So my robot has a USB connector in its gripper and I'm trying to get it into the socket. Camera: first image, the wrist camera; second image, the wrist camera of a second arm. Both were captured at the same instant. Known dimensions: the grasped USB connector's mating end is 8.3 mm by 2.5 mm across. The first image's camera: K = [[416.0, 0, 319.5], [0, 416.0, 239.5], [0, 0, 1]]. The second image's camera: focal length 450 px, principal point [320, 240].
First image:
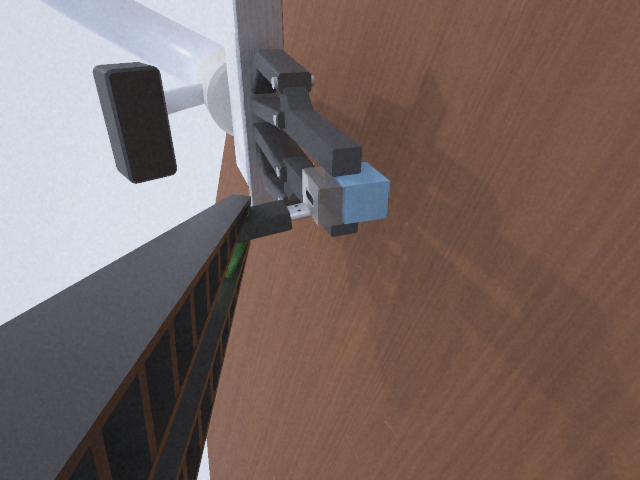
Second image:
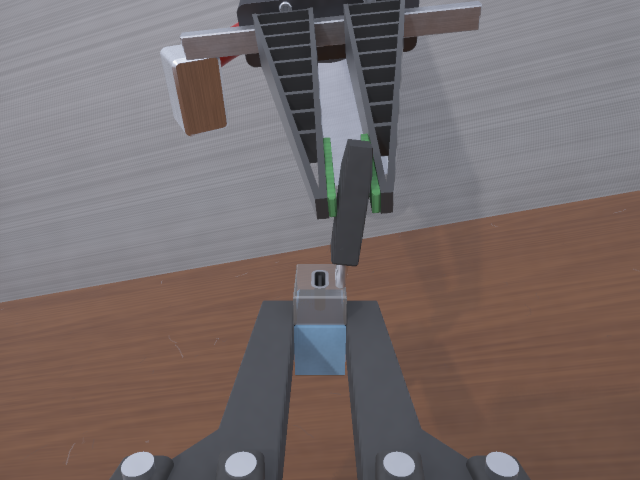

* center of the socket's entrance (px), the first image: [309, 197]
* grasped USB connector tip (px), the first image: [307, 209]
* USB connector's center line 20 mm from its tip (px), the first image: [248, 223]
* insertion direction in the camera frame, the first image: [0.95, -0.15, 0.26]
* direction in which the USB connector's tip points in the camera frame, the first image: [0.95, -0.24, 0.20]
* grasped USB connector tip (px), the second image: [339, 281]
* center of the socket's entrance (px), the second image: [320, 278]
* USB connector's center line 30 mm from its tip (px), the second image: [356, 166]
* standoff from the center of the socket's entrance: 0.3 mm
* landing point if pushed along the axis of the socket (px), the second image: [339, 282]
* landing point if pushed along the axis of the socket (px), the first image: [308, 209]
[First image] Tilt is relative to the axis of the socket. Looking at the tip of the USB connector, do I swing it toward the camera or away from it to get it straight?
Away
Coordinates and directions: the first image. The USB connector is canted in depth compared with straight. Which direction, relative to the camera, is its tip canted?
Toward the camera
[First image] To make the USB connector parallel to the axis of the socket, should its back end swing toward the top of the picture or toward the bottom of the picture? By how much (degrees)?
up, 6 deg
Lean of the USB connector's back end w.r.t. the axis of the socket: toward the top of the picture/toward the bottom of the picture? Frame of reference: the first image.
down
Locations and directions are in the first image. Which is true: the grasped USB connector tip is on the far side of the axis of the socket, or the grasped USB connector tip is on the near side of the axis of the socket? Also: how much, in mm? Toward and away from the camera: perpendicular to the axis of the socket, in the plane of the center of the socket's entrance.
far side, 3.8 mm
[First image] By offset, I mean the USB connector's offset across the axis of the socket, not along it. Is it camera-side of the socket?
No.
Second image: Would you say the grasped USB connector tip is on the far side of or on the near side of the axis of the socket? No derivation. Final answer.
near side
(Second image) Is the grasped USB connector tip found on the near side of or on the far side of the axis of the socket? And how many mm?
near side, 1.7 mm
